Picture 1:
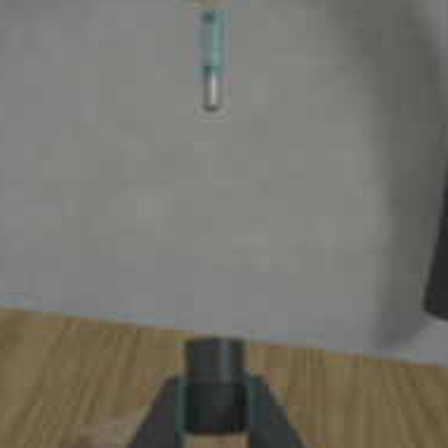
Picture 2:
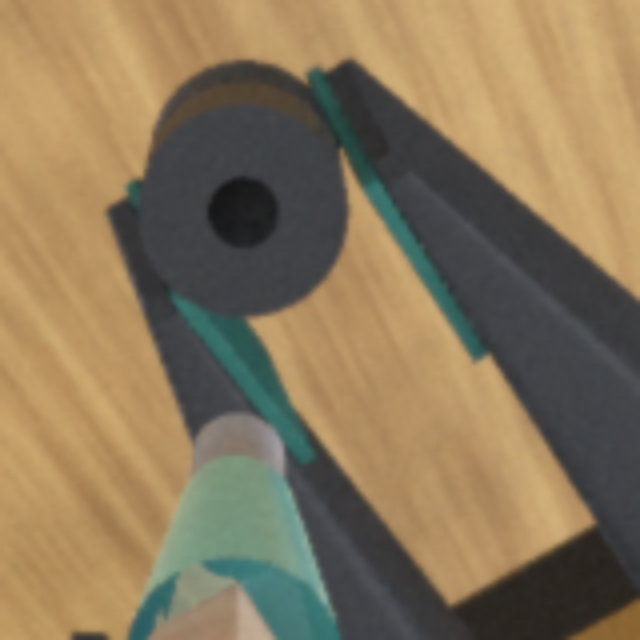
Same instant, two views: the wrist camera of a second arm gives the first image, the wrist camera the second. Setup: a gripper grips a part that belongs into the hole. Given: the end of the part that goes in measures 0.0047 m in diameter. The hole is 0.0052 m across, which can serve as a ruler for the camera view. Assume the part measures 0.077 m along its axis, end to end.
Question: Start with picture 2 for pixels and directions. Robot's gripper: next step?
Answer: It's lined up and straight, so slide it straight in.
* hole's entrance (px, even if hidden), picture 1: [214, 340]
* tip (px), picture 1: [211, 109]
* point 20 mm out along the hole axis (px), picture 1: [213, 264]
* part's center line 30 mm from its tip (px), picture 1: [210, 20]
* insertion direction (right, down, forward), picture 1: [0.01, 0.99, -0.12]
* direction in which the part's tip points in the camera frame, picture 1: [0.01, 0.99, -0.12]
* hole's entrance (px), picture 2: [243, 212]
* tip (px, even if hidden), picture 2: [238, 452]
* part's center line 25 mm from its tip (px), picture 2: [234, 614]
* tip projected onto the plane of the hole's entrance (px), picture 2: [243, 212]
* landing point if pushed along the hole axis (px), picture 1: [214, 340]
